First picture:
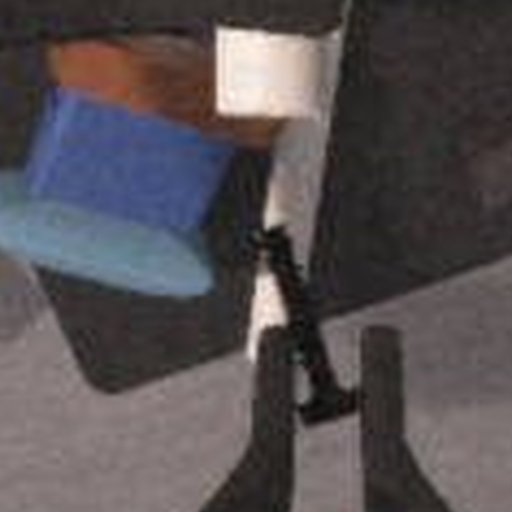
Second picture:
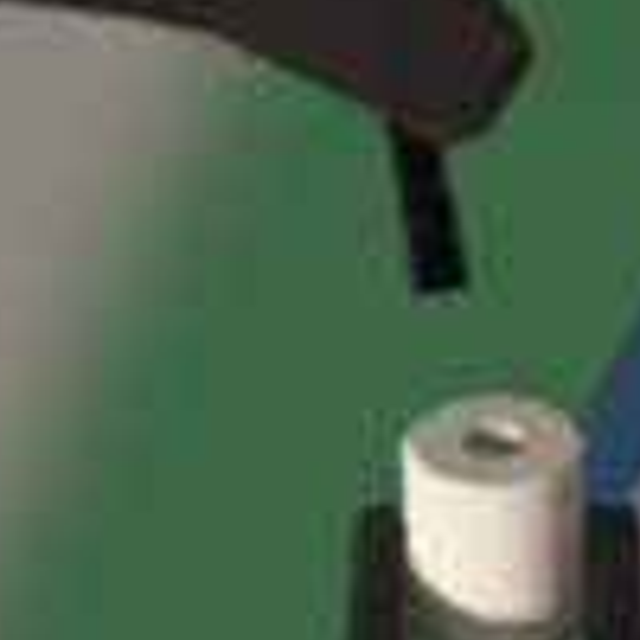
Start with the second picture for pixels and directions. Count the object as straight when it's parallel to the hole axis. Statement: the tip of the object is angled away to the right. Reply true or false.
true
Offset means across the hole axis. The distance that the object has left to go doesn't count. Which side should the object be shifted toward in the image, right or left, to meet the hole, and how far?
Right, 2.9 mm
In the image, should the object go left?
No
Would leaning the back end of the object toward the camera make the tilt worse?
No
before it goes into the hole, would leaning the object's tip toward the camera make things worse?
yes
